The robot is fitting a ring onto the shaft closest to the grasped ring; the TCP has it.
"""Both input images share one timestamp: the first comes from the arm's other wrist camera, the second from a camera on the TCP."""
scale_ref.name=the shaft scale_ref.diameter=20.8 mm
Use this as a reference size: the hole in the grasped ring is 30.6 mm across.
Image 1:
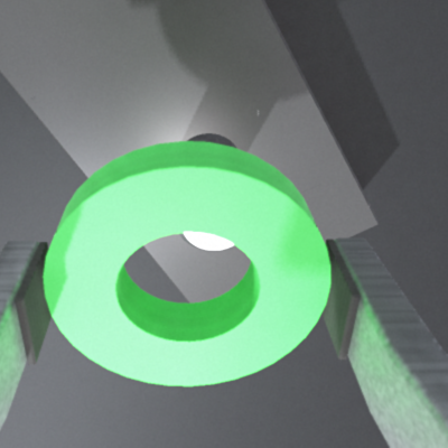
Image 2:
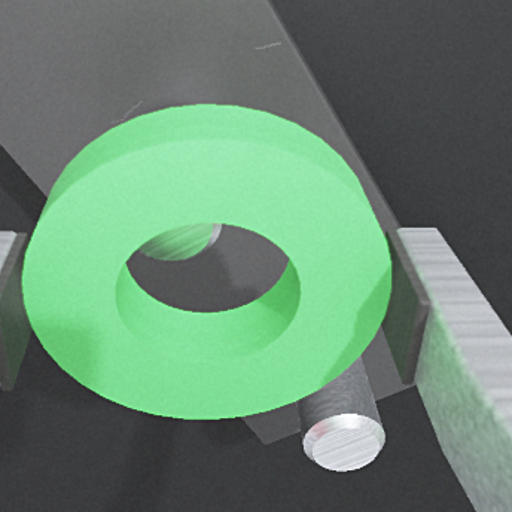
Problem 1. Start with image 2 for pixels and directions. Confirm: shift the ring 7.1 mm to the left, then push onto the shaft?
Yes. It's already straight, so go ahead.

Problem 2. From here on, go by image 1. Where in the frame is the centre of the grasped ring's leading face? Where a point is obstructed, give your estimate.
[187, 254]

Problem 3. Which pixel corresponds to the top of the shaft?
[215, 223]

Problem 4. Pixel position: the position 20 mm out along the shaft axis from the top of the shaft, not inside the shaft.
[222, 284]

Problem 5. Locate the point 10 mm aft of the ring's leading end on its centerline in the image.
[188, 287]

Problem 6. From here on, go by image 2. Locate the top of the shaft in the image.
[170, 227]

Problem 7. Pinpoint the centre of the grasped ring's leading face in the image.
[207, 251]

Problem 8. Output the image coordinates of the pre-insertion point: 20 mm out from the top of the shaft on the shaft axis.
[164, 308]

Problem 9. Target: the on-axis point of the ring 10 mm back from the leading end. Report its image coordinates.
[208, 293]

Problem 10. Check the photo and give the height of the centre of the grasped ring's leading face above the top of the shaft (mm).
8.9

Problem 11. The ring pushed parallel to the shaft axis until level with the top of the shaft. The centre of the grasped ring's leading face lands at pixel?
[206, 219]

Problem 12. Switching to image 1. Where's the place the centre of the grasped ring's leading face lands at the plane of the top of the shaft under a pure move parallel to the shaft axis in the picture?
[186, 230]

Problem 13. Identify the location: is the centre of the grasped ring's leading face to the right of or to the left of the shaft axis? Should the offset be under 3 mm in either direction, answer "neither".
left

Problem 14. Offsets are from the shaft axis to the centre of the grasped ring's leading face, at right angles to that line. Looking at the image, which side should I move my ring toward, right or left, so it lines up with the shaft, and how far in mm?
Right, 7.3 mm
